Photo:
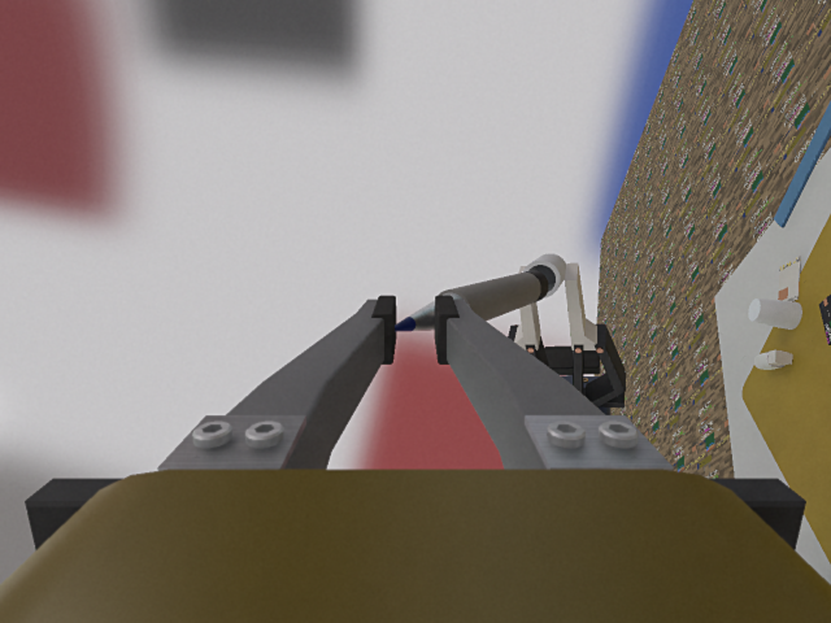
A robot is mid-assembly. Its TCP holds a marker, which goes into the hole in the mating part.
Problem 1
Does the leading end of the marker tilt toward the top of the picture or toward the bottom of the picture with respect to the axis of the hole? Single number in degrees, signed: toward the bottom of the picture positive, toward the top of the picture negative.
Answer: +2
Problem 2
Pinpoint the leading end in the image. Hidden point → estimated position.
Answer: (533, 285)
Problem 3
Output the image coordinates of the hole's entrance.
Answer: (540, 279)
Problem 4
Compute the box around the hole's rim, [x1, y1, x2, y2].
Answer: [525, 264, 555, 294]
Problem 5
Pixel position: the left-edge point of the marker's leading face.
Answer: (520, 284)
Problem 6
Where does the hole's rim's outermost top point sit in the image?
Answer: (541, 264)
